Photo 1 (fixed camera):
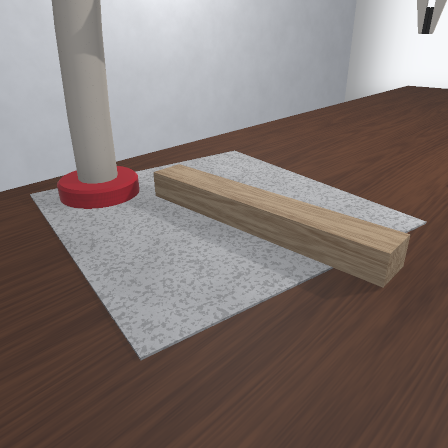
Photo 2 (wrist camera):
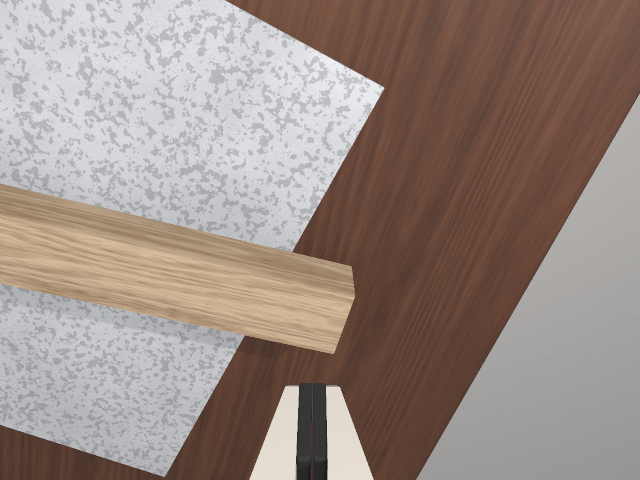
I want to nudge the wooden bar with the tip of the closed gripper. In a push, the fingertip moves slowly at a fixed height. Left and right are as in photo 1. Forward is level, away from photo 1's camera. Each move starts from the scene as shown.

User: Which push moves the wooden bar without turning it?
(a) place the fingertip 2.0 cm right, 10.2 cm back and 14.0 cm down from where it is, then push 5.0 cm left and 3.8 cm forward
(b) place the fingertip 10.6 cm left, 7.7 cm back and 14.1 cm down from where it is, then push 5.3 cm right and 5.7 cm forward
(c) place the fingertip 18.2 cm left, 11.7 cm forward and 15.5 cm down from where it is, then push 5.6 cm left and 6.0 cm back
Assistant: (a)

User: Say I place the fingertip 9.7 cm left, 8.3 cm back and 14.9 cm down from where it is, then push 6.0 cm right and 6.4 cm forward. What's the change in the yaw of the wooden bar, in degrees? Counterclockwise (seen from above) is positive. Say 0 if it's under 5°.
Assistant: 24

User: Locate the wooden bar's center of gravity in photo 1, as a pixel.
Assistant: [256, 211]
